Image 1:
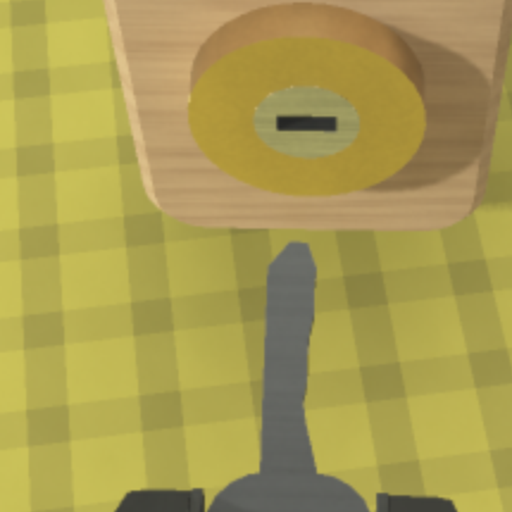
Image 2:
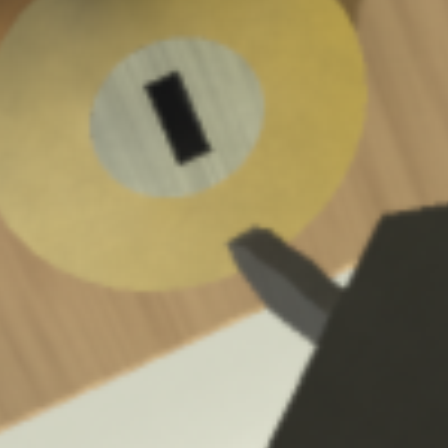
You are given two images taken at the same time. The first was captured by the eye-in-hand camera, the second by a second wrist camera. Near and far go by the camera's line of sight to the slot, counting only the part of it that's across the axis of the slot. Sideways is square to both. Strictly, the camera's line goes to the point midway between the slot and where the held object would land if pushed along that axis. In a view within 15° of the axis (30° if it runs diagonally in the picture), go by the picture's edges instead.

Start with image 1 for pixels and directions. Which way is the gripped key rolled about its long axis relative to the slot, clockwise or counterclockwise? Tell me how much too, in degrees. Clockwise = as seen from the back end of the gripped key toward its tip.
clockwise, 1°
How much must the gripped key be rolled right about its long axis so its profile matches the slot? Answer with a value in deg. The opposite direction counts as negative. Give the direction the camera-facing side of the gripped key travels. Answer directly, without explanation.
-1
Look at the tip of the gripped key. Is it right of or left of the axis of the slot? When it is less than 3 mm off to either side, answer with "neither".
neither
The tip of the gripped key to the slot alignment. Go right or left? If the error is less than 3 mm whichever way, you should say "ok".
ok
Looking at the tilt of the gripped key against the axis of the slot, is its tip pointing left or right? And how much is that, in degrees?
0°
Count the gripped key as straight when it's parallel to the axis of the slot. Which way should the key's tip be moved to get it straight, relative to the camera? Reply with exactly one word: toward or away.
away
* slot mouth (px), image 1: [306, 123]
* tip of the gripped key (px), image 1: [298, 245]
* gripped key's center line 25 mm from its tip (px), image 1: [291, 464]
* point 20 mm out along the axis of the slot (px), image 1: [301, 263]
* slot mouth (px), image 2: [178, 118]
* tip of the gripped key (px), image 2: [244, 246]
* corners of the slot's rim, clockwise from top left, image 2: [142, 84], [178, 69], [212, 150], [177, 166]
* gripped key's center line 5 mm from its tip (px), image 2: [282, 274]
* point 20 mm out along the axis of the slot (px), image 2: [259, 252]
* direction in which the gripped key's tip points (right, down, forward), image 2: [-0.61, -0.37, 0.70]
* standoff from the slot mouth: 18.1 mm
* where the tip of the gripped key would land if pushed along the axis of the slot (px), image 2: [171, 125]
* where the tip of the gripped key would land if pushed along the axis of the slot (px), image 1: [303, 119]
